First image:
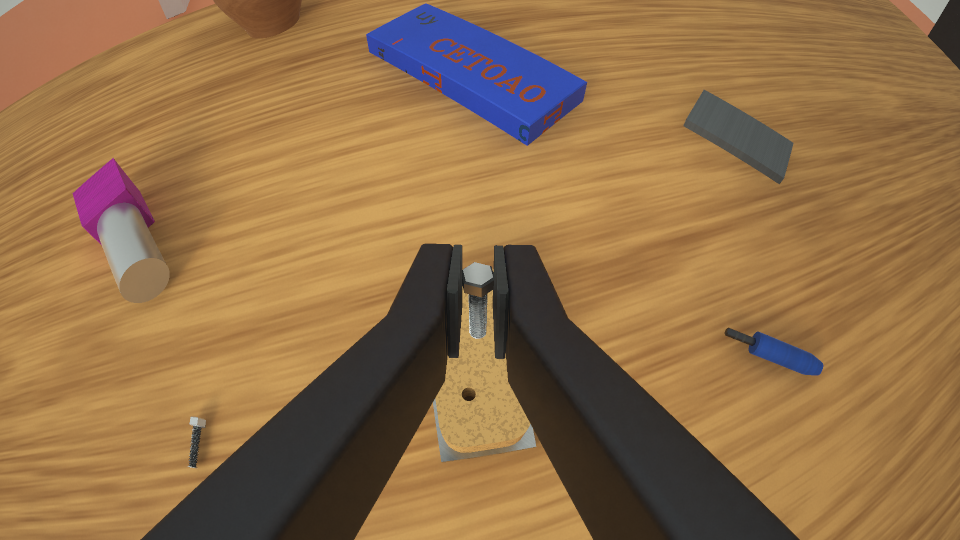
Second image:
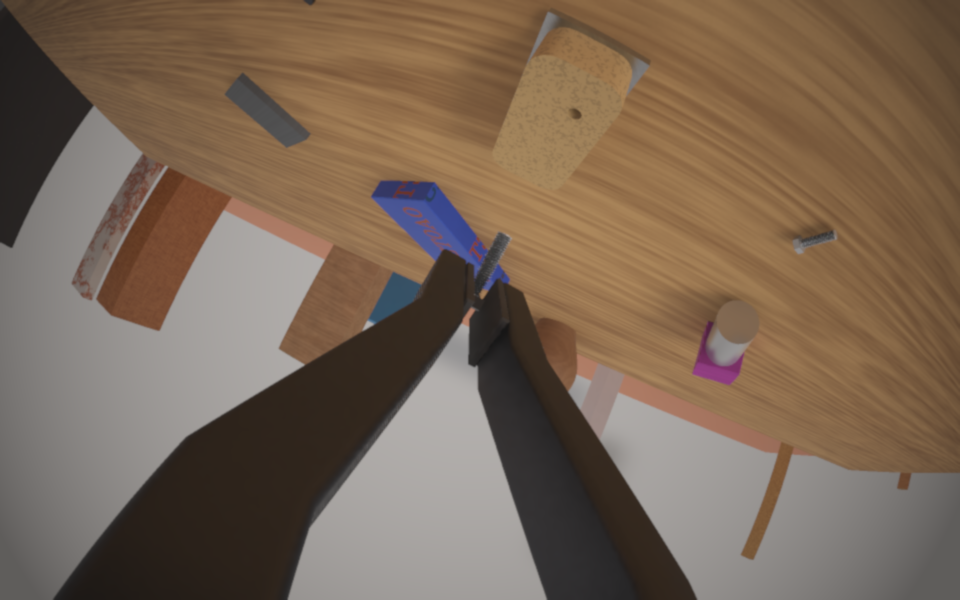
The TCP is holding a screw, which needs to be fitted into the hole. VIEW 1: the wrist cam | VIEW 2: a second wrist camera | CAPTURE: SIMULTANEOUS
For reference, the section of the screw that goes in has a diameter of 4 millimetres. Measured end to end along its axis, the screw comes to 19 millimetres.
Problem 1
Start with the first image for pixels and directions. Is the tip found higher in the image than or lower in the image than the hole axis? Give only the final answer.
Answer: Higher

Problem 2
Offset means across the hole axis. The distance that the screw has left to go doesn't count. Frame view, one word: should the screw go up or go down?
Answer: down

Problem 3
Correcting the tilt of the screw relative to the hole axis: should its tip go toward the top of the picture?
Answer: Yes

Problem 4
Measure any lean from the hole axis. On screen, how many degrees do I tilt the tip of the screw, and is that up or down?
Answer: 15°, up

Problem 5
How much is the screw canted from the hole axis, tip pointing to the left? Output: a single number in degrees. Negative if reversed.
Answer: 0
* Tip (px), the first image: (478, 332)
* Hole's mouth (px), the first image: (468, 394)
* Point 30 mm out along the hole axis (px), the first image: (467, 366)
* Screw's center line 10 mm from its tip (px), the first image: (478, 304)
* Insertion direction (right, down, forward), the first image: [-0.01, 0.47, 0.88]
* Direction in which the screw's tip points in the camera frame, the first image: [0.00, 0.68, 0.73]
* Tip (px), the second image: (504, 234)
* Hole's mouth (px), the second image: (574, 113)
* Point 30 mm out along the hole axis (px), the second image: (540, 190)
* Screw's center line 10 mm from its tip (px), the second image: (485, 270)
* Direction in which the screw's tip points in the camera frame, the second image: [0.47, -0.88, 0.00]
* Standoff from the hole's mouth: 0.0440 m
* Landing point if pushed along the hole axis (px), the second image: (560, 115)
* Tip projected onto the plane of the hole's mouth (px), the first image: (477, 382)

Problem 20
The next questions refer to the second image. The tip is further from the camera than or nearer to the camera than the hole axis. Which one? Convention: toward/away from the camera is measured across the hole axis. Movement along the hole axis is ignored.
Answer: Further

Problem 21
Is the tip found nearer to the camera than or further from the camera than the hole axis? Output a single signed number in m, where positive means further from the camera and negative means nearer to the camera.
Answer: 0.0032

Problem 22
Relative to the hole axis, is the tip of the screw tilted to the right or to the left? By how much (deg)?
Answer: 3° right

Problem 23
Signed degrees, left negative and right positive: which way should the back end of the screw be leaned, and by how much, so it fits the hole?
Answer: +3°
